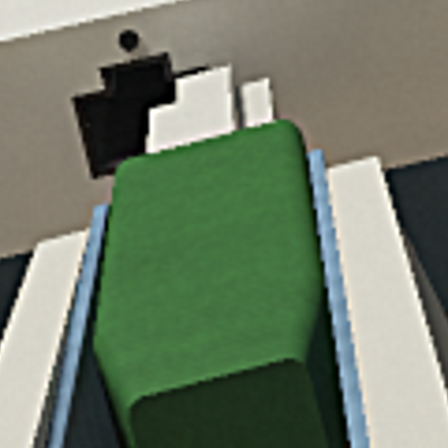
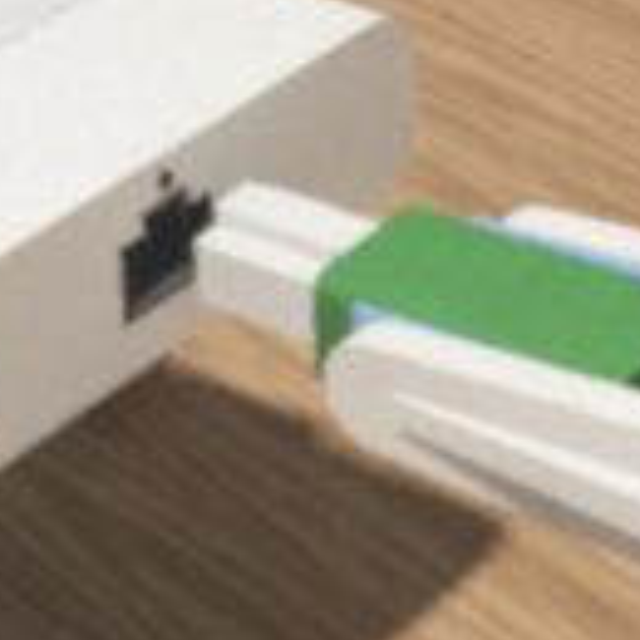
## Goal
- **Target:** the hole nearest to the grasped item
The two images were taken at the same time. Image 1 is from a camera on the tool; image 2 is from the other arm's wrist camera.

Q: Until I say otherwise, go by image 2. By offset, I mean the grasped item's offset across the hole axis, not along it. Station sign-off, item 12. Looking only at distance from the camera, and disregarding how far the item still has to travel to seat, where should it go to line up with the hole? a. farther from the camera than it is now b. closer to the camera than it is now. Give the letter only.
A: b

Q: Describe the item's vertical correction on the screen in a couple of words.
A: Move it down

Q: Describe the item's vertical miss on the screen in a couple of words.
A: Too far up

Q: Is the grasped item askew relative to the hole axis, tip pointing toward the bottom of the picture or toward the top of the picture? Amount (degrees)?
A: down, 0.5 degrees

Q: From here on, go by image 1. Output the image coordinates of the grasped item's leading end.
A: (217, 125)

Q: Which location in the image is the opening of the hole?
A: (149, 122)

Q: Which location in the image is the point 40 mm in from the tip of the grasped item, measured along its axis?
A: (228, 384)

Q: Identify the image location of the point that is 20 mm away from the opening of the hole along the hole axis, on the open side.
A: (137, 226)

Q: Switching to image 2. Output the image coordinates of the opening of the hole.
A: (168, 257)

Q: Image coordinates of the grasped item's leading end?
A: (233, 242)

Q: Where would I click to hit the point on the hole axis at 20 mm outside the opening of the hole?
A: (340, 324)

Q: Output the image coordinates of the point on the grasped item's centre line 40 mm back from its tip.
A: (600, 375)

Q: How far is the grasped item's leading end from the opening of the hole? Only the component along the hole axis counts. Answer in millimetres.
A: 2.4 mm

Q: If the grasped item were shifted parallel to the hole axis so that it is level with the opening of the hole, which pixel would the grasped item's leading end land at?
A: (213, 235)

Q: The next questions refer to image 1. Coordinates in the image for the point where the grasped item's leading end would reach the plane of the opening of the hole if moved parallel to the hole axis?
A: (217, 114)
